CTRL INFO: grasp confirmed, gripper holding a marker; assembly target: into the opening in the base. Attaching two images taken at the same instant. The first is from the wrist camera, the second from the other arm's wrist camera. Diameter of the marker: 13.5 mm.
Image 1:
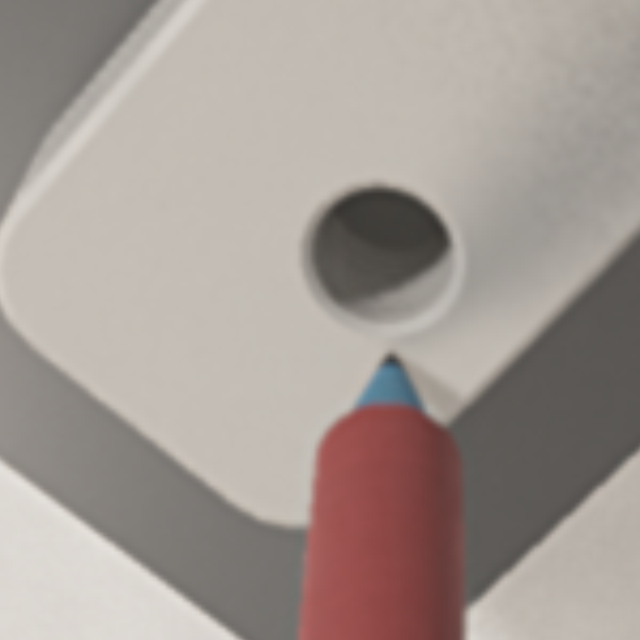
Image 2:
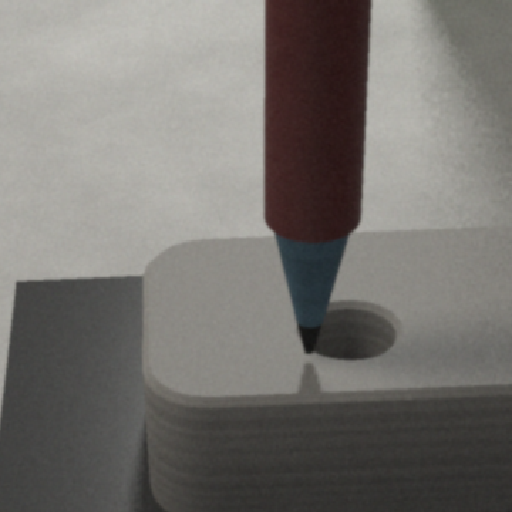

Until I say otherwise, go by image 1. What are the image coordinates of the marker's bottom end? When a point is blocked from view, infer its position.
(391, 358)

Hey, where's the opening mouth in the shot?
(382, 260)

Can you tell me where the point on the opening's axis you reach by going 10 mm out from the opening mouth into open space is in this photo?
(377, 301)

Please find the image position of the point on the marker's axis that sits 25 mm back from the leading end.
(388, 477)

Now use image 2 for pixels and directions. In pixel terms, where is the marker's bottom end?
(308, 351)

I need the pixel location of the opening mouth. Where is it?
(349, 329)

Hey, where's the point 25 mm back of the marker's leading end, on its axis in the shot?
(312, 207)

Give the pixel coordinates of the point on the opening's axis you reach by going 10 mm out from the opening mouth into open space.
(350, 273)

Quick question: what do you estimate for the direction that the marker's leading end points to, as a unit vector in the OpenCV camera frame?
[0.02, 0.77, 0.64]

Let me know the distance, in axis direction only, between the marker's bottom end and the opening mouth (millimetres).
1.3

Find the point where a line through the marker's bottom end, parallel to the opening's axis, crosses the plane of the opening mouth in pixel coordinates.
(308, 358)

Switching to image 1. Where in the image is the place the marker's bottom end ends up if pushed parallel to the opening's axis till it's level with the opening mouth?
(392, 352)

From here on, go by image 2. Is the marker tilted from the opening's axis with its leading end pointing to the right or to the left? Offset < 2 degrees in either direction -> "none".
none

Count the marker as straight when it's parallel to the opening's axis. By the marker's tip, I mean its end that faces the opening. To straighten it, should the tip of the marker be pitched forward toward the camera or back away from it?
The tip should be pitched forward toward the camera.

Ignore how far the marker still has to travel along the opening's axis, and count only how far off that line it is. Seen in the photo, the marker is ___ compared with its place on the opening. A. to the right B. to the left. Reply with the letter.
B

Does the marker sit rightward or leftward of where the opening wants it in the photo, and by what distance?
Leftward, 6.0 mm

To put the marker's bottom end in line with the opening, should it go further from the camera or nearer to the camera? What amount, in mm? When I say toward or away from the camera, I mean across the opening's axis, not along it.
7.6 mm further

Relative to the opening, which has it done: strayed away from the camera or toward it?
toward

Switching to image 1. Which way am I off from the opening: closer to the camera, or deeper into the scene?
Deeper into the scene.
